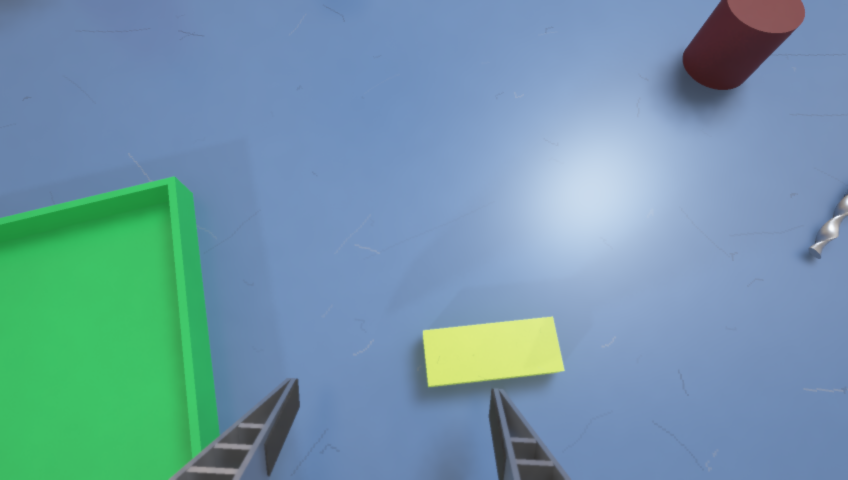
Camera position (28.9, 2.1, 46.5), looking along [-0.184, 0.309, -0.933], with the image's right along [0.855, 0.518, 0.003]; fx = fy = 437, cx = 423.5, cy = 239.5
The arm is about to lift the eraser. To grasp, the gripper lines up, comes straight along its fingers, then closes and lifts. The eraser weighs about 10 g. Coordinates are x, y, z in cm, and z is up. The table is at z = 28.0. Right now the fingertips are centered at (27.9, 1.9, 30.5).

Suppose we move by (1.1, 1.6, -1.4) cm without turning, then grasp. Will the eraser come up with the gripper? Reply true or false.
false

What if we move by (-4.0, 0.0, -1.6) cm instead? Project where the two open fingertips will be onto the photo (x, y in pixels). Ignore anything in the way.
(229, 339) and (395, 347)

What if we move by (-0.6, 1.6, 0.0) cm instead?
(312, 343) and (495, 352)
